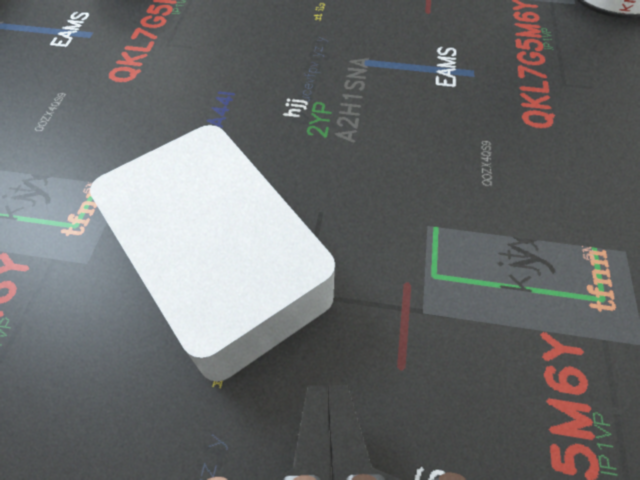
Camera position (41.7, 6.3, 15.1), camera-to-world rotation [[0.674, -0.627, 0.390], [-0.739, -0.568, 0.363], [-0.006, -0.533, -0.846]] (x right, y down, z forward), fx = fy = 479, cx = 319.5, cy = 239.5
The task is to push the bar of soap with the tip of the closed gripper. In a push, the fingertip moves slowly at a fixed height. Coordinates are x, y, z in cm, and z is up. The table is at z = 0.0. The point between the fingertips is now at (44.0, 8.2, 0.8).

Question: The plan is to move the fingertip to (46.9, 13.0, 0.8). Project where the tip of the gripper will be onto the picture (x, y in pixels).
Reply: (279, 257)

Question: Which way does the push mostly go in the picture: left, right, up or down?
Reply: up

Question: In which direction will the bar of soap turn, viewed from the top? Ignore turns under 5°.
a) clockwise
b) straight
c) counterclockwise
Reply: c
